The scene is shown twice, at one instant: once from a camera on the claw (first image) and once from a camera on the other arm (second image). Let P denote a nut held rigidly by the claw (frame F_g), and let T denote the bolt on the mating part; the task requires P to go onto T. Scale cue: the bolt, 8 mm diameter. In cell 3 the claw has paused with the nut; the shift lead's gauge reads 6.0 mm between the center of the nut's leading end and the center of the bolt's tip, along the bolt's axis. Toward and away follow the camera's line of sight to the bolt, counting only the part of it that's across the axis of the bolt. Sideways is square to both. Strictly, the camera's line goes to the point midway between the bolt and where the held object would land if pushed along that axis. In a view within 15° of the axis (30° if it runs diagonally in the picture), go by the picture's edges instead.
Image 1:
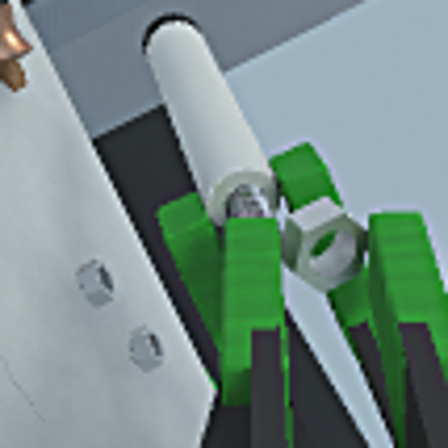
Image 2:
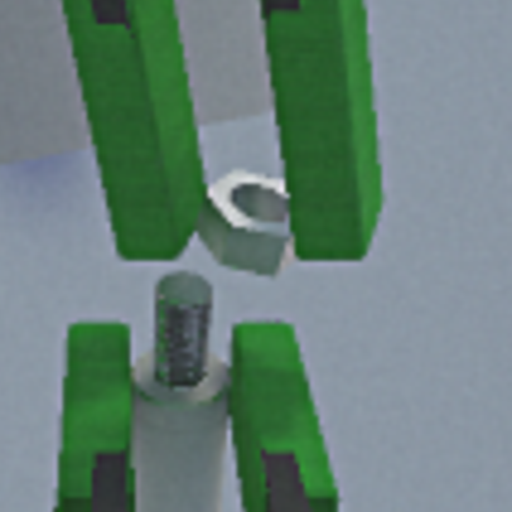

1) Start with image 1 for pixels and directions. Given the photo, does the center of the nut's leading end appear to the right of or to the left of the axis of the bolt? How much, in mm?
8.4 mm right
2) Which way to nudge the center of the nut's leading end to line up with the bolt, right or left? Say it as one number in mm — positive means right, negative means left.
-8.4
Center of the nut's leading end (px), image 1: [314, 235]
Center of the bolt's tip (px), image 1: [263, 244]
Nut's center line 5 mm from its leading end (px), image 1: [328, 248]
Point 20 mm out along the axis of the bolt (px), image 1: [293, 309]
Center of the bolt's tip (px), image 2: [183, 287]
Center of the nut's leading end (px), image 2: [247, 244]
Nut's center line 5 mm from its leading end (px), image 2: [257, 214]
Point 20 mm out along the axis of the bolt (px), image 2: [188, 158]
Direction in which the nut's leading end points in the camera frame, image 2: [-0.20, 0.76, 0.61]
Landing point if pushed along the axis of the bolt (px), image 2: [244, 280]
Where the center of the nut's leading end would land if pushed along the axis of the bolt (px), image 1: [304, 217]
